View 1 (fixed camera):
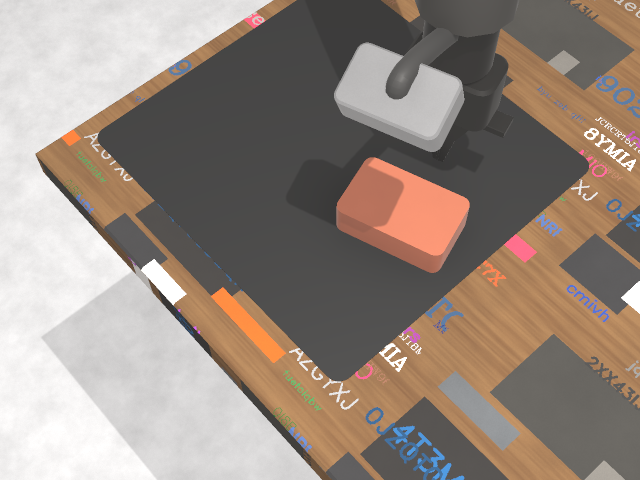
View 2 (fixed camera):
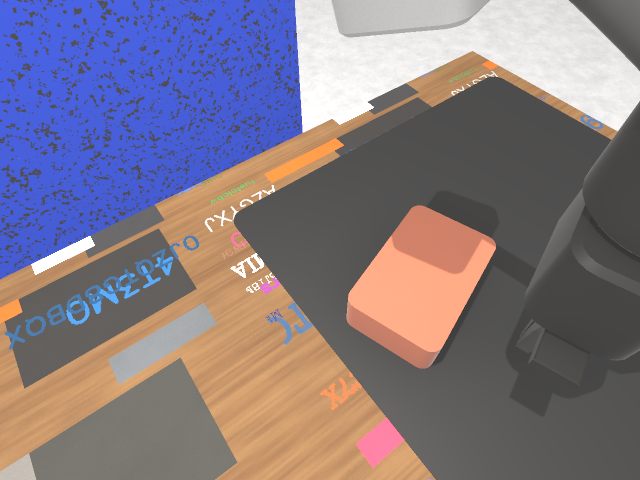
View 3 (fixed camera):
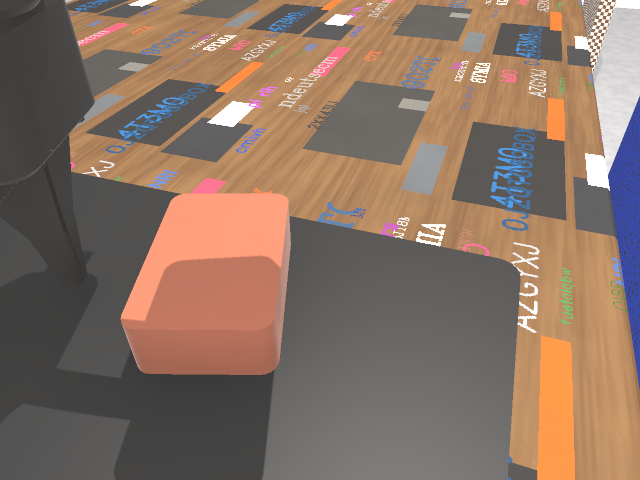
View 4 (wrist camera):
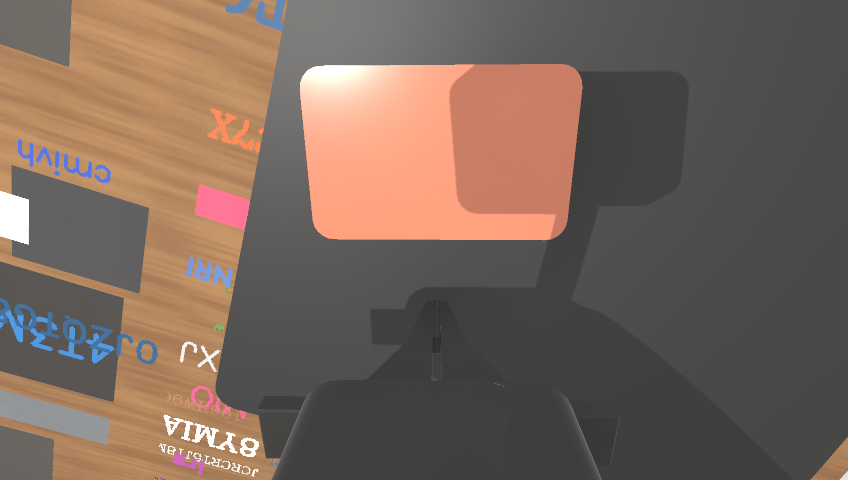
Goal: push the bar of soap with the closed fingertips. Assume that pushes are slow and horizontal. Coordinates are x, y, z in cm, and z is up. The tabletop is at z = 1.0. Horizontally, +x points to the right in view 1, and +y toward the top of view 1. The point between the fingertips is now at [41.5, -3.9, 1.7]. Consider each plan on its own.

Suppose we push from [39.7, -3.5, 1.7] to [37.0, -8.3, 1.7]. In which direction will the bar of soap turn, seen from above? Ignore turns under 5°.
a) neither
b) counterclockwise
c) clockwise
b

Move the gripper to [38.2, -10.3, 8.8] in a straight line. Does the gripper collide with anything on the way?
No.

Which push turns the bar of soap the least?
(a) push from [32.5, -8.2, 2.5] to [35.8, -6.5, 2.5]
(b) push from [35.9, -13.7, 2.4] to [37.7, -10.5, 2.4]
(b)

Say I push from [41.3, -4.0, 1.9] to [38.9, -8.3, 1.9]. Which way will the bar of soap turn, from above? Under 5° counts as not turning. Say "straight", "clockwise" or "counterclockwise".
straight

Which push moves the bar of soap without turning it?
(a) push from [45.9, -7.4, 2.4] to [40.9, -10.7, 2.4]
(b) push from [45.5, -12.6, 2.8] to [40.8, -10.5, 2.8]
(b)

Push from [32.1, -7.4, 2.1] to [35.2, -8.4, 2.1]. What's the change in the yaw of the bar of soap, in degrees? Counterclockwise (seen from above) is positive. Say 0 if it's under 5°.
0

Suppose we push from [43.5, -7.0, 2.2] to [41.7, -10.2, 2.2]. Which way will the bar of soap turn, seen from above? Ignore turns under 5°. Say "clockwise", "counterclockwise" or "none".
clockwise

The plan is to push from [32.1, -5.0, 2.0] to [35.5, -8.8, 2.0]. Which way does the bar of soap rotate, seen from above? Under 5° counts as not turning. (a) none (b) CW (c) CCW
c

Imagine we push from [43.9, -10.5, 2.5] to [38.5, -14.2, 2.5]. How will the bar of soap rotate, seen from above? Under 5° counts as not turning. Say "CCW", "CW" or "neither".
CW

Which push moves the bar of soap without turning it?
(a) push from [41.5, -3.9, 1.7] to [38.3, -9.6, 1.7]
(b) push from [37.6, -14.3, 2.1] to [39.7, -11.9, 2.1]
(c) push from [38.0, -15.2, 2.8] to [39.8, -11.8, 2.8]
(a)

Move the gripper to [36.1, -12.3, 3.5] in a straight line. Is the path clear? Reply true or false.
false
